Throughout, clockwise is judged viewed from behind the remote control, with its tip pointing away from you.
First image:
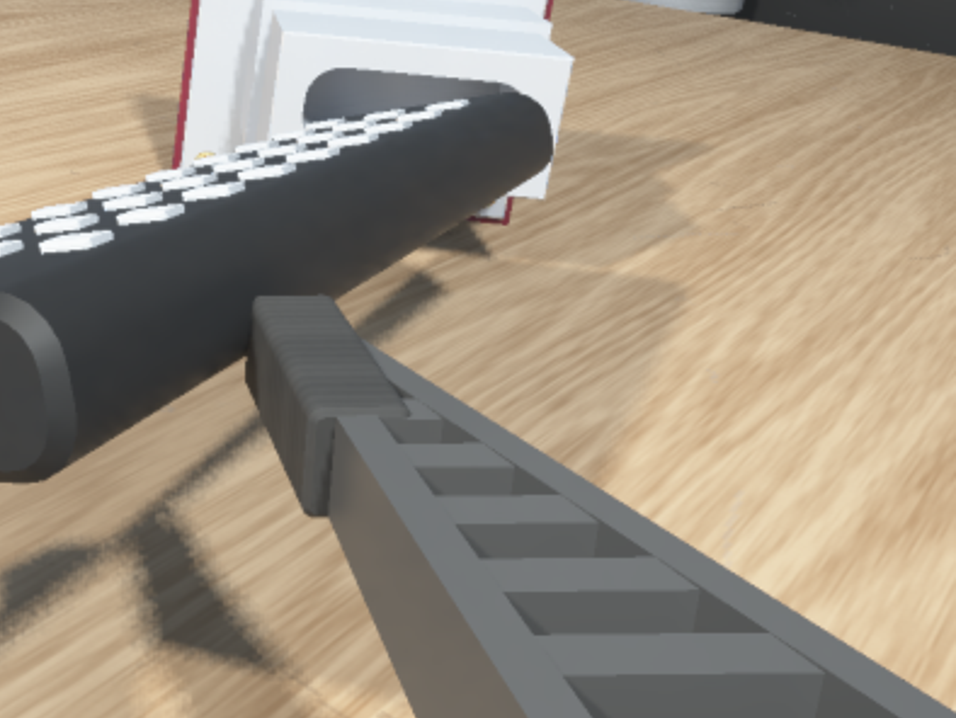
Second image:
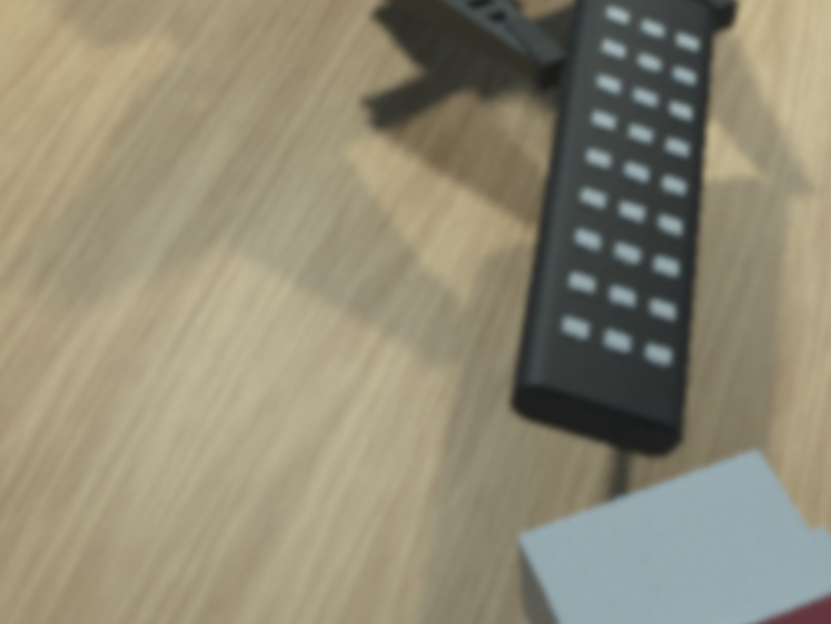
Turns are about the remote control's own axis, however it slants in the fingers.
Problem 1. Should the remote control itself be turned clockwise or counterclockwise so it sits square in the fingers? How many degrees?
Clockwise, 13 degrees
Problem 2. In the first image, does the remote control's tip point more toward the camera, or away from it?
Away
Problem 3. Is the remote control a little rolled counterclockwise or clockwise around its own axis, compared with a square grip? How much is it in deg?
Counterclockwise, 13 degrees
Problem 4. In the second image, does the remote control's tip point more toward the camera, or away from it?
Toward
